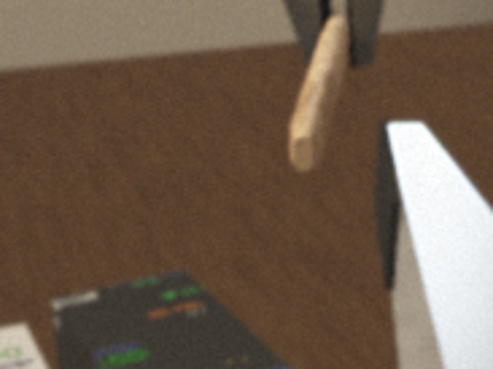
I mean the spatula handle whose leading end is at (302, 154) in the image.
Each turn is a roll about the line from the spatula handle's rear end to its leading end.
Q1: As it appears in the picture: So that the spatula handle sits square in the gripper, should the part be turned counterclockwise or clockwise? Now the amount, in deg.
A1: 4° counterclockwise
